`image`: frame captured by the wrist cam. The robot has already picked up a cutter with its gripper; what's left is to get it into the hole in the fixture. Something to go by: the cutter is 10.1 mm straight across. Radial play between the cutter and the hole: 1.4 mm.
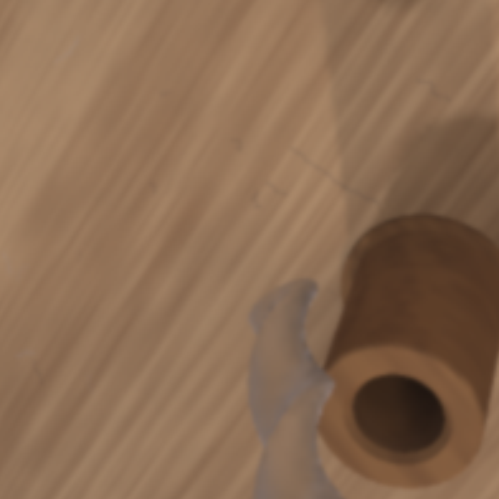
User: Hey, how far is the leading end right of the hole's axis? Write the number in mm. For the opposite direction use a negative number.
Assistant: -18.9

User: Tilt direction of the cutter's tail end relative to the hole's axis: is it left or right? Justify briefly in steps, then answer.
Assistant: Leading end at (283,302)
30 mm back along its center line: (294,426)
If it were straight, that would be at (223,451)
The difference has a component of 60.2 px right
At about 9.03 px/mm, that's 60.2 / 9.03 = 6.7 mm
Its tail end leans asin(6.7 / 30) = 13° that way, so its leading end points left
Answer: Right

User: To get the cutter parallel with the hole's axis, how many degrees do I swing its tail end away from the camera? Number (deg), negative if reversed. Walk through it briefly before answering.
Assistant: Leading end at (283,302)
30 mm back along its center line: (294,426)
If it were straight, that would be at (223,451)
The difference has a component of 40.4 px towards the camera
At about 7.19 px/mm, that's 40.4 / 7.19 = 5.6 mm
Its tail end leans asin(5.6 / 30) = 11° that way, so its leading end points away from the camera
Answer: 11

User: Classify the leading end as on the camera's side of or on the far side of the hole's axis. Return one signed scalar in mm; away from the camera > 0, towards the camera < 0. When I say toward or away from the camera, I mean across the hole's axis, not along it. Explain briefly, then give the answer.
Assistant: Leading end at (283,302), hole at (397,418)
Gap along the axis ≈ 9.8 mm
Pushed straight in, it lands at (300,261)
Its miss has a component of 115.4 px towards the camera
Scale that way ≈ 6.16 px/mm
Offset = 115.4 / 6.16 = 18.7 mm
Answer: -18.7

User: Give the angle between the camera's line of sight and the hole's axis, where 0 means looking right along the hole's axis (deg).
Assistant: 38°

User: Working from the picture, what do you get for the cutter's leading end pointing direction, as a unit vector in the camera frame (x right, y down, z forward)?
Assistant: [-0.05, -0.24, 0.97]

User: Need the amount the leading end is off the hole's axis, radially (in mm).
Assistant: 26.6 mm
